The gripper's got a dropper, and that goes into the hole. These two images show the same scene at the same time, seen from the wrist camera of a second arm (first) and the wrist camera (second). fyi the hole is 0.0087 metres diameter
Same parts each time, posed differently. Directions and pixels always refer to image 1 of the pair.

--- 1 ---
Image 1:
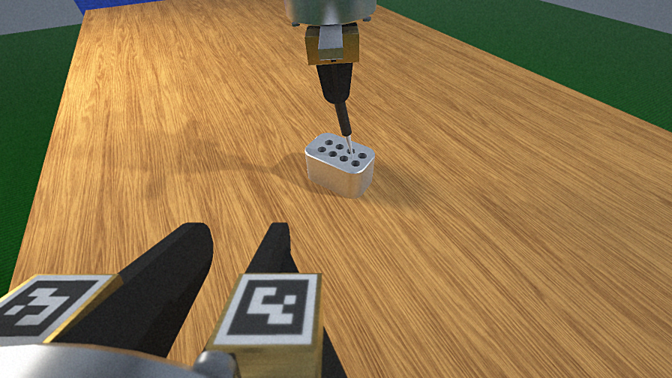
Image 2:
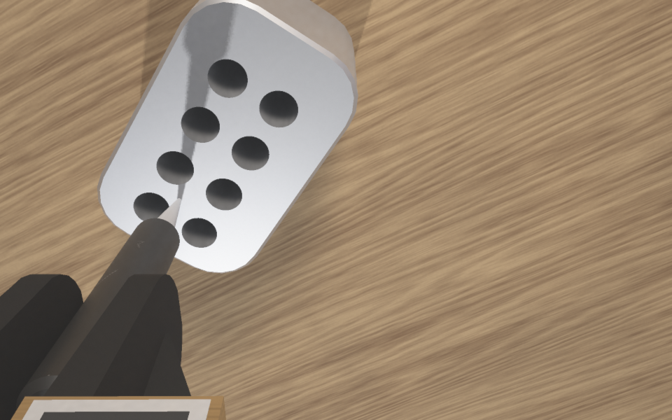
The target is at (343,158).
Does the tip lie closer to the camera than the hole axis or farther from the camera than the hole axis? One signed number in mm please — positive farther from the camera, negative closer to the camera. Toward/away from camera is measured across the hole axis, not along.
+0.4
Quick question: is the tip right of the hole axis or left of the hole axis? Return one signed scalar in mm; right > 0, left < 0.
+8.4
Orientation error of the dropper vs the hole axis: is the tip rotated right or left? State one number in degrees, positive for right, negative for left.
+13
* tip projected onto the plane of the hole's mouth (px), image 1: (352,158)

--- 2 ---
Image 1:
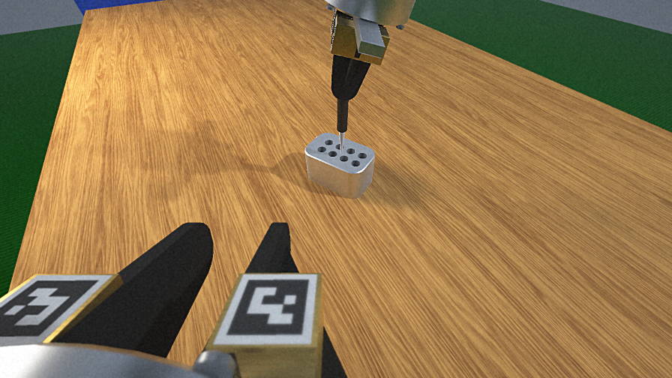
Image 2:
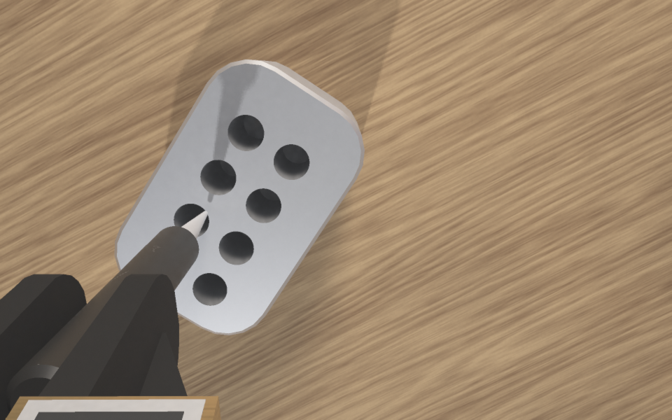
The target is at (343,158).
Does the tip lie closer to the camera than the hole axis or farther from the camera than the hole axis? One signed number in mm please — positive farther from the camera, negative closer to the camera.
+4.0
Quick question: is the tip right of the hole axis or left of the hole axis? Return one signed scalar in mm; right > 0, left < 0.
-2.6
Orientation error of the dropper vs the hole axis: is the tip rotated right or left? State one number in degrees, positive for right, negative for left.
-1
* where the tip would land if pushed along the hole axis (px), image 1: (341,155)
